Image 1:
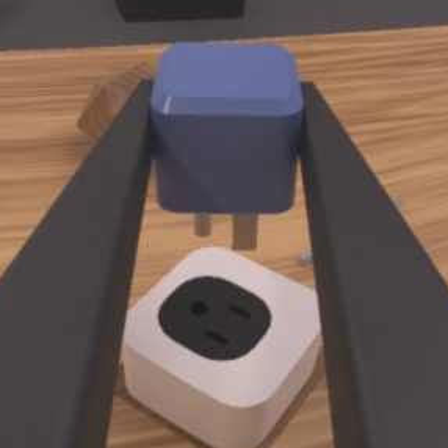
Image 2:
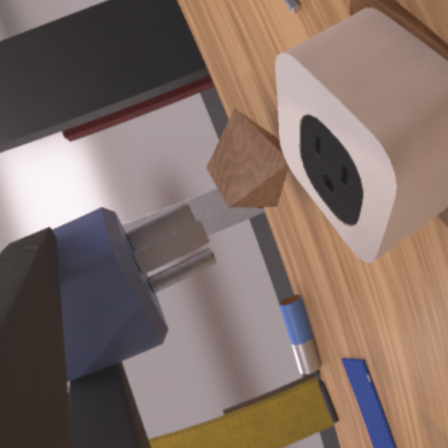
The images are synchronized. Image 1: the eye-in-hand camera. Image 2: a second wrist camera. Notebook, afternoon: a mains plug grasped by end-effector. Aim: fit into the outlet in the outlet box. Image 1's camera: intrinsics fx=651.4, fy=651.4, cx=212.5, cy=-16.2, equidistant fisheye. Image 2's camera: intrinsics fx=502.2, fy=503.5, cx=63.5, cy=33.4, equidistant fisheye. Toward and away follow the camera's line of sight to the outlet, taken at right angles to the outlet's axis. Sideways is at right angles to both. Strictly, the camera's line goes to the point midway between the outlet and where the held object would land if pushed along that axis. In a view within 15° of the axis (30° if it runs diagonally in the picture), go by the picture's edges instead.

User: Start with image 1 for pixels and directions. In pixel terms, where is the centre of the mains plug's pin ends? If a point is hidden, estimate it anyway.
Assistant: x=224, y=233

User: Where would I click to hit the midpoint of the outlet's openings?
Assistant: x=214, y=316

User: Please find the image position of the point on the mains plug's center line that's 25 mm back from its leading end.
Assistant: x=226, y=160

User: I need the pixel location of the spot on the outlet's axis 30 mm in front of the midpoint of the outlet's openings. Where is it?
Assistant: x=219, y=252

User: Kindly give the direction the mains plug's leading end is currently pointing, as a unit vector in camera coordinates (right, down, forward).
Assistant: [0.00, 0.93, 0.37]

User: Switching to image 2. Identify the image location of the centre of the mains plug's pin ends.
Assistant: x=205, y=237

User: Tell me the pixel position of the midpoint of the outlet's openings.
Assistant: x=328, y=171

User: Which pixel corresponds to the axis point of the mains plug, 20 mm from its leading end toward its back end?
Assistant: x=135, y=271

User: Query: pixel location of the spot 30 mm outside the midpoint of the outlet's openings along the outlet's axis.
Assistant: x=235, y=224

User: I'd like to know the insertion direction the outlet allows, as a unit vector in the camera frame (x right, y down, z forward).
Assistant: [0.92, -0.40, 0.03]

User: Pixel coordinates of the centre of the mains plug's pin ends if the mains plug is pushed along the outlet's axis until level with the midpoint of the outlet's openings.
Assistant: x=329, y=169

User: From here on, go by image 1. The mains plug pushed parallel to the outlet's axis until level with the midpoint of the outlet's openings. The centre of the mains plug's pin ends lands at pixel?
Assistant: x=217, y=319

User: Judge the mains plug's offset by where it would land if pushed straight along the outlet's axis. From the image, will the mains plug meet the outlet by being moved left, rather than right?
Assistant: Yes

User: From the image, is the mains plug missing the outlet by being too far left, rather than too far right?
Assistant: No

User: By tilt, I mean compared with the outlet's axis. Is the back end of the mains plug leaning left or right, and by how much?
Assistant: Left, 2°

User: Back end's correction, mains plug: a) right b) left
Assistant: a

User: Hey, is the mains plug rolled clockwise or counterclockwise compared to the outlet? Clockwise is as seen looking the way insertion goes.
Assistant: Counterclockwise

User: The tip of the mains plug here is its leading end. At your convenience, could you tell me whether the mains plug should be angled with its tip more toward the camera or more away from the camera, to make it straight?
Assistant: Away

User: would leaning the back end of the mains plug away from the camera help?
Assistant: no

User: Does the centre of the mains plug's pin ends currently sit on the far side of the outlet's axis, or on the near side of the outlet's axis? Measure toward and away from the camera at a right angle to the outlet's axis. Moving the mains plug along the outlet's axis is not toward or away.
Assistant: Near side
